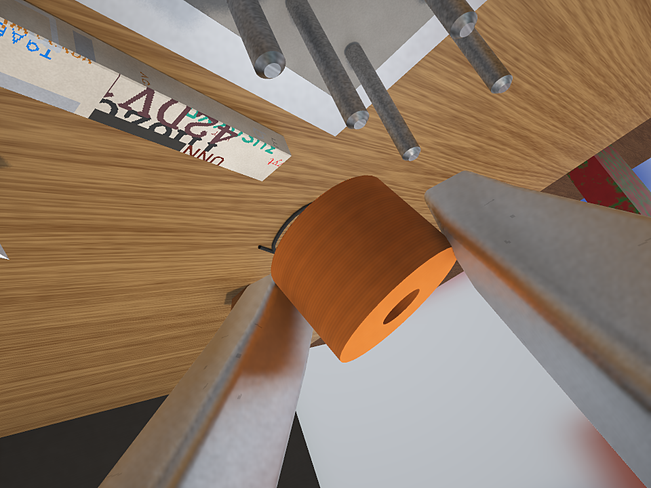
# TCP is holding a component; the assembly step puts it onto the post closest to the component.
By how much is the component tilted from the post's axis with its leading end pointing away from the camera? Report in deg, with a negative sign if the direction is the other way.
2
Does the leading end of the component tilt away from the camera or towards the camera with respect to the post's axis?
away
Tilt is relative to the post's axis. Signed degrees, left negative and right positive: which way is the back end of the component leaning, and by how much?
+20°
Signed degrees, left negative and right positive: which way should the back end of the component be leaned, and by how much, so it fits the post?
-20°
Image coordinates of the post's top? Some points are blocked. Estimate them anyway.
(272, 70)
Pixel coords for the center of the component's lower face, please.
(329, 234)
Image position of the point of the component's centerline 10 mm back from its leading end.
(365, 269)
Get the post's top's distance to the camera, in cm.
10.2 cm
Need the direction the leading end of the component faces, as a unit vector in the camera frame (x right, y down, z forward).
[-0.63, -0.66, 0.41]
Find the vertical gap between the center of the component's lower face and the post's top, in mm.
44
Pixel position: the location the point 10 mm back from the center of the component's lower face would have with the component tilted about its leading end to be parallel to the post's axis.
(349, 280)
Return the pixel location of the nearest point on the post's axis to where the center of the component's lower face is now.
(342, 229)
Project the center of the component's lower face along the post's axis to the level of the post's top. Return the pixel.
(262, 74)
